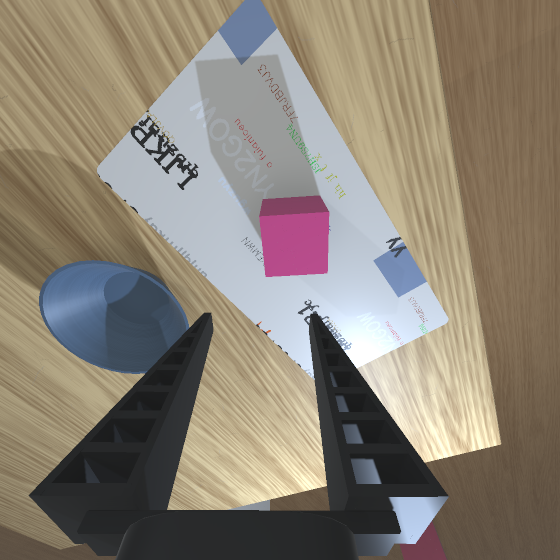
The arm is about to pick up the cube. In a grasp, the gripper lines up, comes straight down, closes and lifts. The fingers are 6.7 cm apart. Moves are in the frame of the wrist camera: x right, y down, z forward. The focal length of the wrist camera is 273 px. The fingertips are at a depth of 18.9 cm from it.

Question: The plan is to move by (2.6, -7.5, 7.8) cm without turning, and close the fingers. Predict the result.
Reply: It's held firmly, and lifts cleanly.

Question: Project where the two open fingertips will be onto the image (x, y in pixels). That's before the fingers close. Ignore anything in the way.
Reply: (259, 232) and (327, 233)
